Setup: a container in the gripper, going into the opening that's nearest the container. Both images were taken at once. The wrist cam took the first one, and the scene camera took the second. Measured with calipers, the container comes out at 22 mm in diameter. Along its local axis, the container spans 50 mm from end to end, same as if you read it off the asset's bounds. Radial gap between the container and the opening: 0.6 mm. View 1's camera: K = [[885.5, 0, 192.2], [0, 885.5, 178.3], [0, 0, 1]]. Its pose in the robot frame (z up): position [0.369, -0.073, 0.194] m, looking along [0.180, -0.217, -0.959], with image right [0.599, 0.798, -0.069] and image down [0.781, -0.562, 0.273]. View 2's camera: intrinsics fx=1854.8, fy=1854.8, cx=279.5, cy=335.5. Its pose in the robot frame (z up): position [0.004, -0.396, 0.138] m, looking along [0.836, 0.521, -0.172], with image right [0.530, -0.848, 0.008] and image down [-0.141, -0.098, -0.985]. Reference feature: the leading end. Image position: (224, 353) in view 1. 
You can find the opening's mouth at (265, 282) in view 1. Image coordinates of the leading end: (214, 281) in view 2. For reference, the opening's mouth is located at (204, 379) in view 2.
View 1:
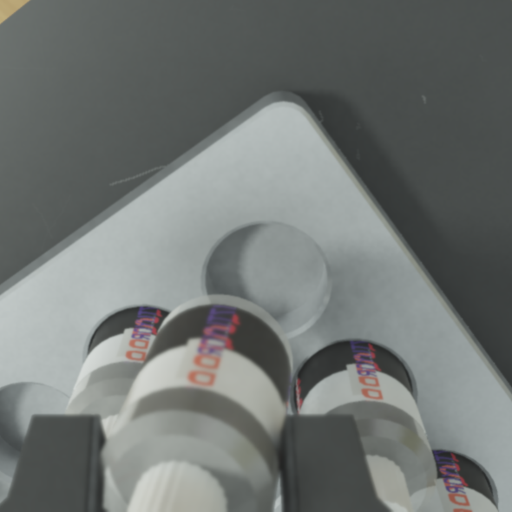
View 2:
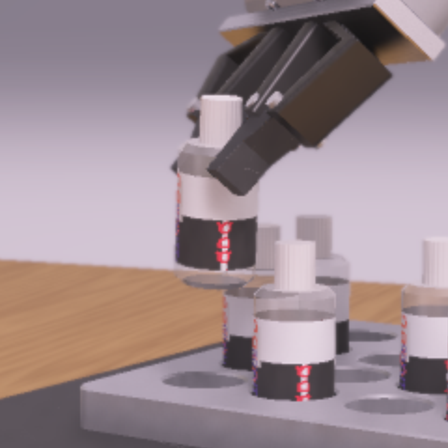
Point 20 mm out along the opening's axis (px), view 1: (267, 328)
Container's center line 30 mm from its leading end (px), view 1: (192, 461)
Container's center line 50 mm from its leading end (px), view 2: (221, 98)
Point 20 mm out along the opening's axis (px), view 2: (204, 308)
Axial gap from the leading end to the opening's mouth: 28.4 mm
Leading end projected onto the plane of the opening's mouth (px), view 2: (214, 384)
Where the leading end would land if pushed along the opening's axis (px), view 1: (229, 284)

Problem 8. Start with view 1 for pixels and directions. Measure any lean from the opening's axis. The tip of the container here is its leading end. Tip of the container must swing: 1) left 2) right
1

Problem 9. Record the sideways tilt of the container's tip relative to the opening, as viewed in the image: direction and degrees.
Right, 6°
